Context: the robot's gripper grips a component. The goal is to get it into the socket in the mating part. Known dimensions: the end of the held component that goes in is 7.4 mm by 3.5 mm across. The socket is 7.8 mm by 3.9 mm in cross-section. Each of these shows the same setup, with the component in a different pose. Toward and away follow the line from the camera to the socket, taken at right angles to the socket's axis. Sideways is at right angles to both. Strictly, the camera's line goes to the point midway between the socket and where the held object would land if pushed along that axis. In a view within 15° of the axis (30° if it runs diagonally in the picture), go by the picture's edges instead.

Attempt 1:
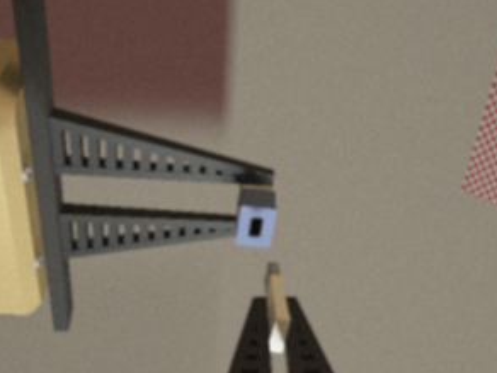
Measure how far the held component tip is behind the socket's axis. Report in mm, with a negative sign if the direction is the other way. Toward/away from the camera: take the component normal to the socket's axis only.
-0.2
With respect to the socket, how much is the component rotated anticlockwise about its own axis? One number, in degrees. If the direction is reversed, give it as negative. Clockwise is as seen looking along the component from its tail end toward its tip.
-3
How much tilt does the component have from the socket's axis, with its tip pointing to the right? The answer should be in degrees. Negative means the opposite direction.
-2
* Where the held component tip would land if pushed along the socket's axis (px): (268, 226)
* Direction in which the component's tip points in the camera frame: [-0.02, -0.53, 0.85]

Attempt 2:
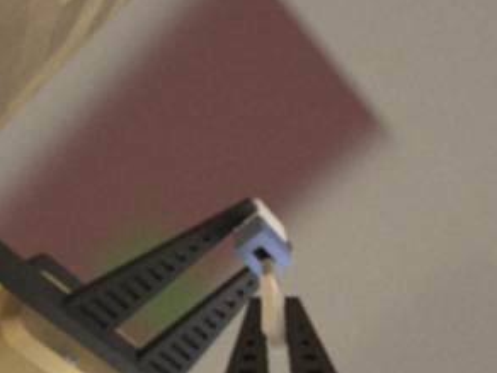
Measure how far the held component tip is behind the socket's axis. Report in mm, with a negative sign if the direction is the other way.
-3.3
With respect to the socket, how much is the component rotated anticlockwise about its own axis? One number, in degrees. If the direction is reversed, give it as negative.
-15
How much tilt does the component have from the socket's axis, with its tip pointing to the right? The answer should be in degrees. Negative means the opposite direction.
4
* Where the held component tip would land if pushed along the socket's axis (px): (266, 247)
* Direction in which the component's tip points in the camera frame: [-0.01, -0.60, 0.80]

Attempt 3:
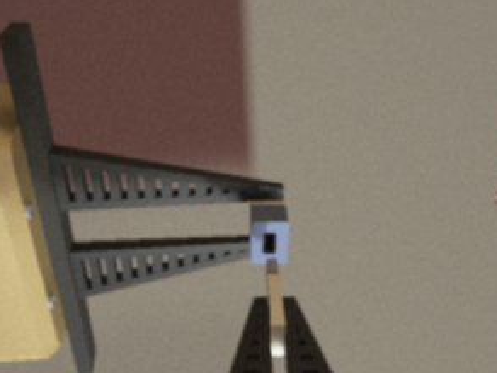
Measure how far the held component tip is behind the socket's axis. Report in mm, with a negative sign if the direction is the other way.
0.0
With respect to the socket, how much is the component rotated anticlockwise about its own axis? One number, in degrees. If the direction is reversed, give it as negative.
0
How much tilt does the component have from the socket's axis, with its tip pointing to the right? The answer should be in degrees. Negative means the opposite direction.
0
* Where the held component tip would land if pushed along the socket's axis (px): (269, 243)
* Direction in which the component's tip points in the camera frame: [-0.01, -0.60, 0.80]

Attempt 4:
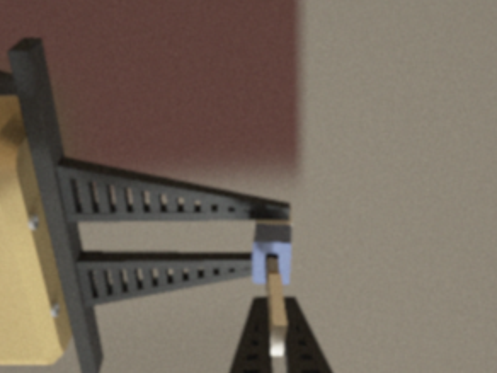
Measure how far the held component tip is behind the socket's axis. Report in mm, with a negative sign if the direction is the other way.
-4.3
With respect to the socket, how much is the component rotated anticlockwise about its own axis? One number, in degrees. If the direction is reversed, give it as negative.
-5
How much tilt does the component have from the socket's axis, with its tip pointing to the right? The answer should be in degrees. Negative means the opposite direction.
-5
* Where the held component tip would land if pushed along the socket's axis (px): (272, 252)
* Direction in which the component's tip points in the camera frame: [-0.01, -0.60, 0.80]

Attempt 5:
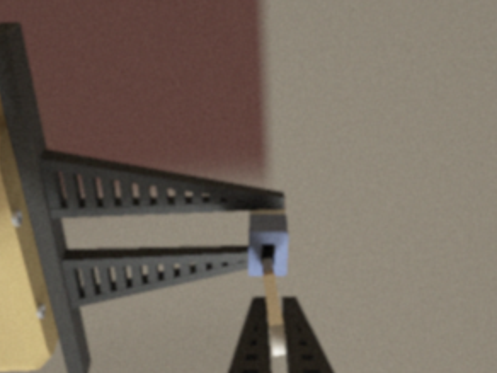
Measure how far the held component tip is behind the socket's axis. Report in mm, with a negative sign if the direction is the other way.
1.9
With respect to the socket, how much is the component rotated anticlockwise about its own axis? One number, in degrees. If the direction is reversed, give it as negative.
8
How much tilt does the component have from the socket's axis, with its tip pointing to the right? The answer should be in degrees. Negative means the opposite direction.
-4
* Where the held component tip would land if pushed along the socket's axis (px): (267, 259)
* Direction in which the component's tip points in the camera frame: [-0.05, -0.60, 0.80]

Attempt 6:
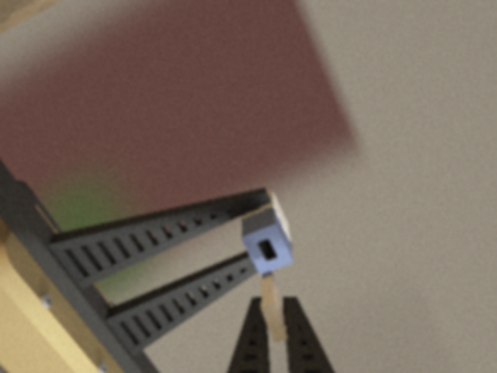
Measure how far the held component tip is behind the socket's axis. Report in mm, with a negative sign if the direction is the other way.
3.3
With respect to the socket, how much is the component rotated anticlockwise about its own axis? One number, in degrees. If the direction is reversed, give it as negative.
-4
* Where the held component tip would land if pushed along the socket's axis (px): (268, 258)
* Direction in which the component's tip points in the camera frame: [0.01, -0.34, 0.94]

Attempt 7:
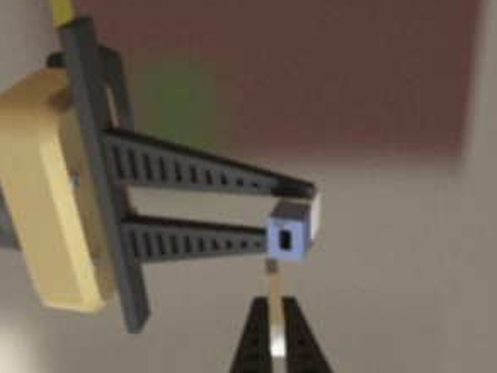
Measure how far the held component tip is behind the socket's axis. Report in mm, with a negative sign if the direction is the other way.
-2.2
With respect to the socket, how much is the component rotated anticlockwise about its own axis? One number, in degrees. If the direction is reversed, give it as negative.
-1
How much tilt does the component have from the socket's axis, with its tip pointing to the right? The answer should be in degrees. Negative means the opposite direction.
-18
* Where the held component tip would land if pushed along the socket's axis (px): (288, 235)
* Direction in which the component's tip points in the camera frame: [-0.01, -0.60, 0.80]

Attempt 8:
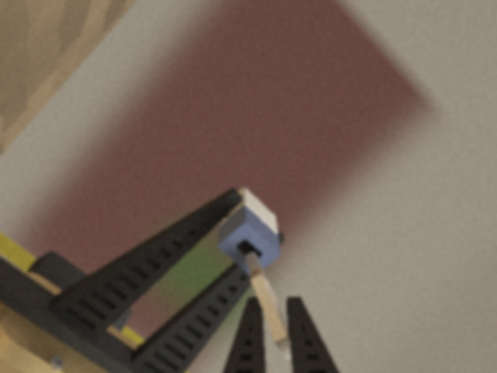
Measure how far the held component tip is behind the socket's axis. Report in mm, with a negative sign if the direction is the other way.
1.2
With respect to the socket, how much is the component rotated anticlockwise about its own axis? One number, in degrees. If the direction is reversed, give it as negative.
-18
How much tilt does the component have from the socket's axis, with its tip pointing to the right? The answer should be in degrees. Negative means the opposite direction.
-13
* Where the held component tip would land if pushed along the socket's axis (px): (252, 253)
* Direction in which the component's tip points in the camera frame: [-0.26, -0.74, 0.62]
